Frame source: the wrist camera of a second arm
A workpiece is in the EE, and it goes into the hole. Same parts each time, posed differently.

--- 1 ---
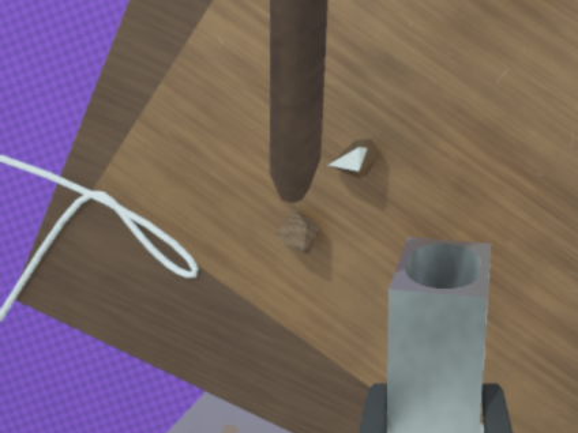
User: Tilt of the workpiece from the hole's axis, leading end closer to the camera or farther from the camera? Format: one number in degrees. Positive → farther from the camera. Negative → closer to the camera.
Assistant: 12
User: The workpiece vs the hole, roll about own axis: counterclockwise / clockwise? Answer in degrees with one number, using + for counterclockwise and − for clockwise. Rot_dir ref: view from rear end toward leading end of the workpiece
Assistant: -2
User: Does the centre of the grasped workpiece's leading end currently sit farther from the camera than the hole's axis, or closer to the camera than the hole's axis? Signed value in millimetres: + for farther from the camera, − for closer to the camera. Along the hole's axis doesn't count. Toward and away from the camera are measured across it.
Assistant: -12
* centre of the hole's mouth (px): (443, 264)
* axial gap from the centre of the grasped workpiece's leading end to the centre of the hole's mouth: 17 mm

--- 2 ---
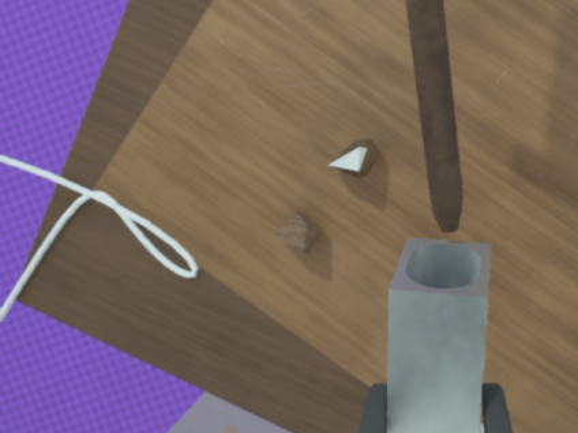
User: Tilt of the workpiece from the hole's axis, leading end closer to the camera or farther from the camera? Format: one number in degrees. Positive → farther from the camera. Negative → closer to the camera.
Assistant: 9
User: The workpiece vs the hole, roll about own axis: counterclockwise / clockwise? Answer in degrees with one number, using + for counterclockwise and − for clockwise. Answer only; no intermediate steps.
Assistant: 1
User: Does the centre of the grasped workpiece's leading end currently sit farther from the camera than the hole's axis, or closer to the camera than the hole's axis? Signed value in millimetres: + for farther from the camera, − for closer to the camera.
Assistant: 9
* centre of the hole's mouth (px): (443, 264)
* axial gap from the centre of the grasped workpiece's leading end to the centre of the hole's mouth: 3 mm

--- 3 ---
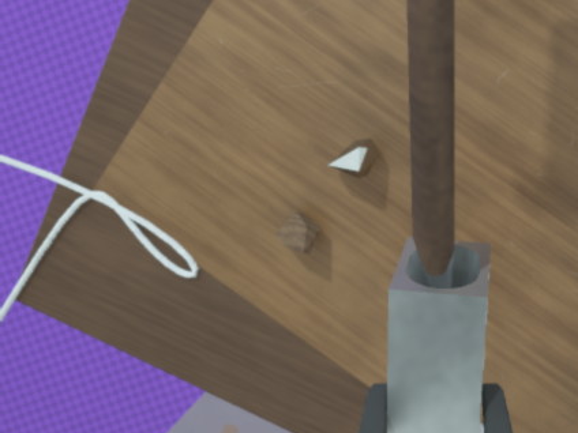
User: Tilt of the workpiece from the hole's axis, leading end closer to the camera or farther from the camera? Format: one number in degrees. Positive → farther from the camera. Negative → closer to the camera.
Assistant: 4
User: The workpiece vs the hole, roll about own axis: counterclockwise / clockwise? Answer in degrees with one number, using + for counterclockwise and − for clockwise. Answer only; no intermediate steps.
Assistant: 24
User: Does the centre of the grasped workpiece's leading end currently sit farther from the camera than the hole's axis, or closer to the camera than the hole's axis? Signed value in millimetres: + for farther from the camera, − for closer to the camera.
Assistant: -5
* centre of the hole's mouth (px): (443, 264)
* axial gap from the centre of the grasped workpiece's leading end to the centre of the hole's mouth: 2 mm

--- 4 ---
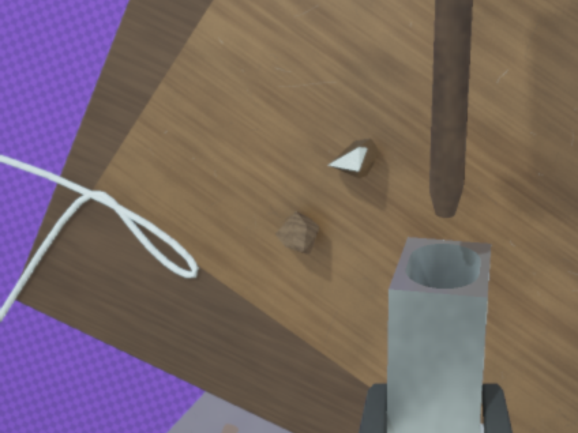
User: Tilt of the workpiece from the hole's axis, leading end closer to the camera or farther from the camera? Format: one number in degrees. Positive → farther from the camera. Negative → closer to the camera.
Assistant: 0
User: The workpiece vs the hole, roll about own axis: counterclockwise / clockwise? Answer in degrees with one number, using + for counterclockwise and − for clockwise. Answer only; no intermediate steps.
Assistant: 0
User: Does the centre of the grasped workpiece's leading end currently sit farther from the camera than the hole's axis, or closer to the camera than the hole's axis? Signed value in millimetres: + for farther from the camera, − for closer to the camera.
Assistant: 0
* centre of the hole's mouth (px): (443, 264)
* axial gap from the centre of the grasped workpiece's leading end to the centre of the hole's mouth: 9 mm

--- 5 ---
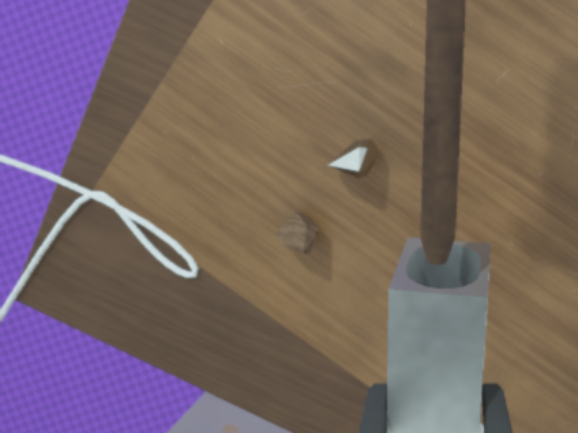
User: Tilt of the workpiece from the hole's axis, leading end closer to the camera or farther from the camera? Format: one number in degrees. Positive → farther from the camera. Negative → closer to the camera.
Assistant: 0
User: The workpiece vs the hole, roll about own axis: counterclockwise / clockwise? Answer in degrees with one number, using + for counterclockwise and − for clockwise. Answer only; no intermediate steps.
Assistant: 3
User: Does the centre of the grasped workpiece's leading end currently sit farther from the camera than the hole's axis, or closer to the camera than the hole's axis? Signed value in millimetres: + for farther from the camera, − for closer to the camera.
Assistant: -6
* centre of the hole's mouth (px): (443, 264)
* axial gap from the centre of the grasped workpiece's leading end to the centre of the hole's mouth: 4 mm

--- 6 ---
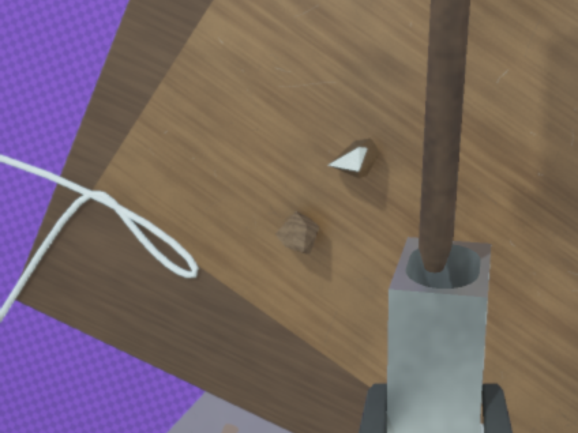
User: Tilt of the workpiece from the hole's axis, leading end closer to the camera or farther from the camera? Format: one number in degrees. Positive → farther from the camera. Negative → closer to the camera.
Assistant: 4
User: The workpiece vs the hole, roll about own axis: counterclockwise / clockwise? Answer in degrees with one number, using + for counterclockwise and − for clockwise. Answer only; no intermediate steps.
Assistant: 0
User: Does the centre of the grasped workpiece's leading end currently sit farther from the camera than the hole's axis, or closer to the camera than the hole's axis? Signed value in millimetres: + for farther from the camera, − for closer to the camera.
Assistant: -1
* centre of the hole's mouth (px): (443, 264)
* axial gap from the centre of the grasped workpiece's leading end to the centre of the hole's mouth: 1 mm

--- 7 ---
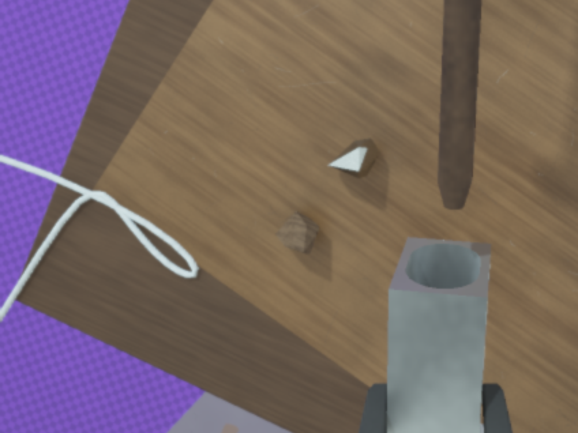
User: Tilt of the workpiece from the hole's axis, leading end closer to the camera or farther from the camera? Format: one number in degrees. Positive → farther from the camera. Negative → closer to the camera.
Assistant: 0
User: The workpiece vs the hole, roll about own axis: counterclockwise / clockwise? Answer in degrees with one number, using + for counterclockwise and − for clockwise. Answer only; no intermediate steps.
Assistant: 0
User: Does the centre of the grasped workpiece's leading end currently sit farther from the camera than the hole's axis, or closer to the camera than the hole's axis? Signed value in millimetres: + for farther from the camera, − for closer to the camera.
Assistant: -1
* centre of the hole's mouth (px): (443, 264)
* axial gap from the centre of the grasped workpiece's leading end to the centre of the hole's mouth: 11 mm

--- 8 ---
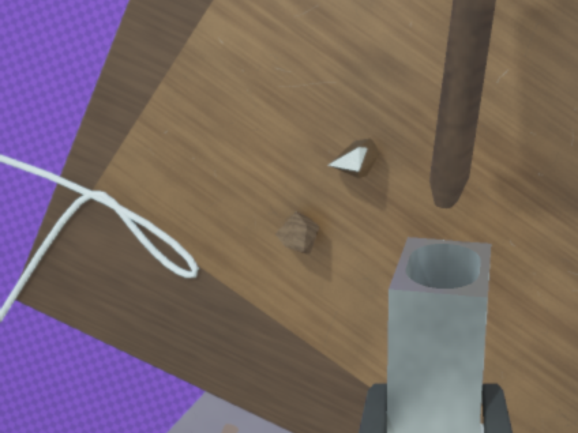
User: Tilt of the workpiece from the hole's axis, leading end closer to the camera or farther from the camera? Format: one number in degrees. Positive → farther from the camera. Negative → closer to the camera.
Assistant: 2
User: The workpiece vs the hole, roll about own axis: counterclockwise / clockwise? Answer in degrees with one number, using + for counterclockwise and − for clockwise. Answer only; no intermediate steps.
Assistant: -15
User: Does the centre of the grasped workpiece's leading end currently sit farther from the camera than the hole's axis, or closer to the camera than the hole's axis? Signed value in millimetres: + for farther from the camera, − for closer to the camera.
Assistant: 5
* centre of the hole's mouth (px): (443, 264)
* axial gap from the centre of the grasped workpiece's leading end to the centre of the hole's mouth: 8 mm
